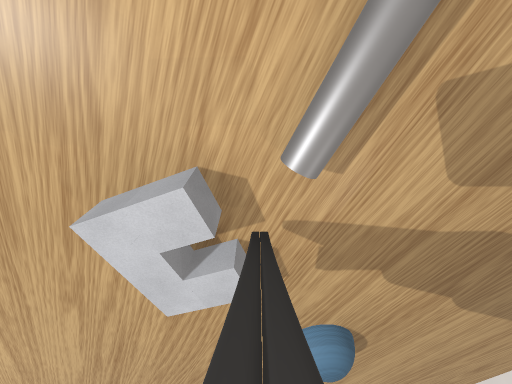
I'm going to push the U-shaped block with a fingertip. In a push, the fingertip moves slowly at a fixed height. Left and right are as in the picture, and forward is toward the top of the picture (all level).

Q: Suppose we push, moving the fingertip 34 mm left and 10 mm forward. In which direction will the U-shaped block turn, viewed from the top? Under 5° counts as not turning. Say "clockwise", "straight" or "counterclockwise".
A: counterclockwise

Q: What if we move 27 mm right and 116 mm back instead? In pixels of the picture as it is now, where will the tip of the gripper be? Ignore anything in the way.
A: (292, 346)

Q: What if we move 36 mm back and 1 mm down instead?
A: (259, 279)

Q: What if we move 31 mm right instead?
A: (323, 234)
